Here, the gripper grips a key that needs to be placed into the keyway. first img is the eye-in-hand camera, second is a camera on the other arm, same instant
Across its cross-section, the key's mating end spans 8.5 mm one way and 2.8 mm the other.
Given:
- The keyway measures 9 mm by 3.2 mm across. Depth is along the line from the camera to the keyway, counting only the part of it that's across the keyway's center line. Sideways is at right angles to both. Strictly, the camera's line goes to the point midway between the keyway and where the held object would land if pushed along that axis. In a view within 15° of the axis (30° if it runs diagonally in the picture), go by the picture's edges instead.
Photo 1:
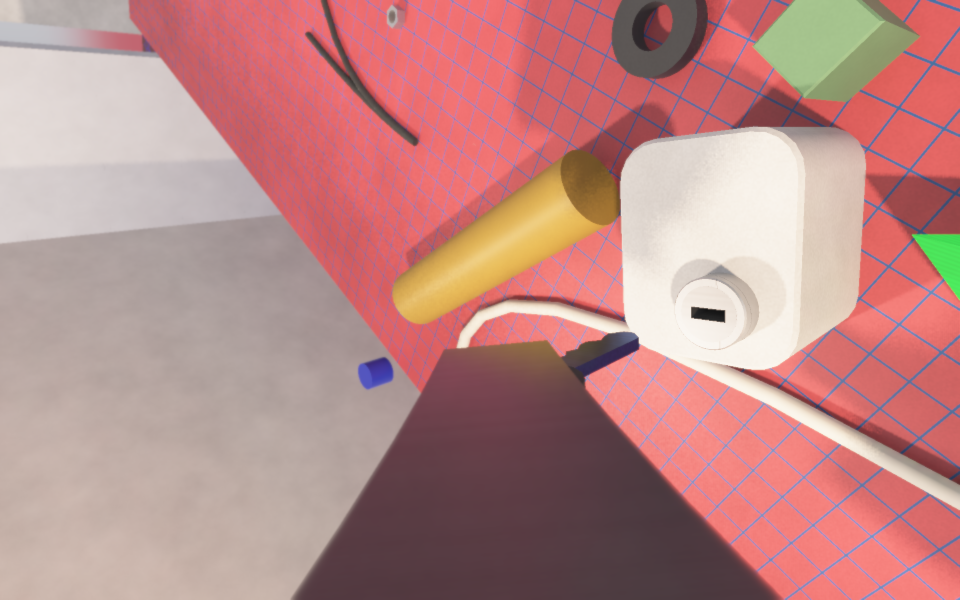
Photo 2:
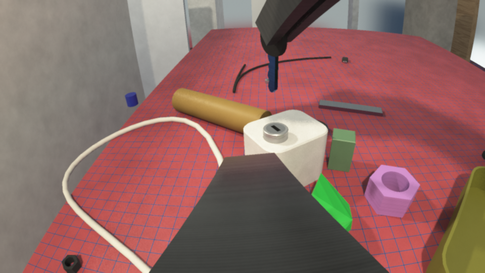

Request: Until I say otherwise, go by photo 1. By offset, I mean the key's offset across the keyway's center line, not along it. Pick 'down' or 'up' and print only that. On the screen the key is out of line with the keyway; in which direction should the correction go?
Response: down
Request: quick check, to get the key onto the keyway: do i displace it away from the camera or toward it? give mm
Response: toward the camera, 4.0 mm
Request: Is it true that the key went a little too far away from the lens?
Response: Yes
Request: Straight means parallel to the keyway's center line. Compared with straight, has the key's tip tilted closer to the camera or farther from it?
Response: Farther from the camera.
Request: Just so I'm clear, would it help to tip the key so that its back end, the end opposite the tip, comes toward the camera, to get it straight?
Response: No
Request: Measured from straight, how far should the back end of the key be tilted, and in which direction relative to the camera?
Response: 2°, away from the camera
